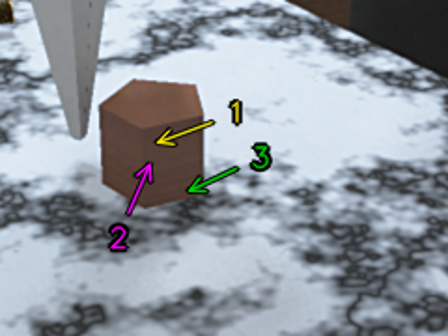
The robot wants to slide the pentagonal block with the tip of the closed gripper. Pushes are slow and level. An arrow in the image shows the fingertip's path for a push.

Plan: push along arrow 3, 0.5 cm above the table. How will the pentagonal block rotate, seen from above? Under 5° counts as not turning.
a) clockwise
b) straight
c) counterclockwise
a

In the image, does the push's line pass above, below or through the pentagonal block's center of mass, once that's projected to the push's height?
Below it

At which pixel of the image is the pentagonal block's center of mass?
(155, 141)

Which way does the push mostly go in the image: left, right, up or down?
left

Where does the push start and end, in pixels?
From (236, 168) to (189, 190)
